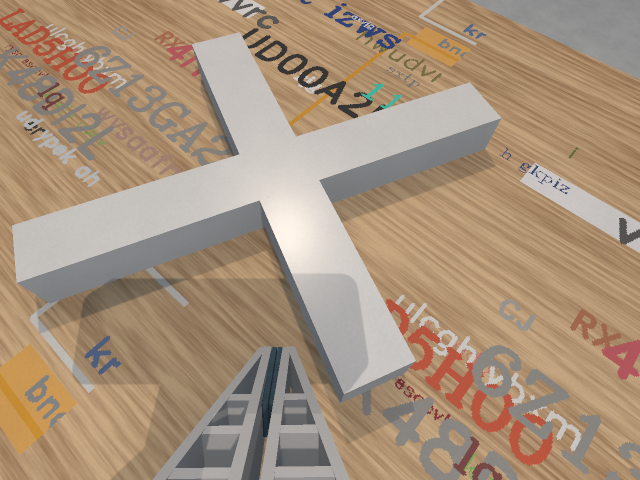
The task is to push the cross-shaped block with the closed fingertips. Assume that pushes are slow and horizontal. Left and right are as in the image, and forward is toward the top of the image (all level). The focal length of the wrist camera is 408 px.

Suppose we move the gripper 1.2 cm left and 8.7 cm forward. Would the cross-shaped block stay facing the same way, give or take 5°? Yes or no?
No
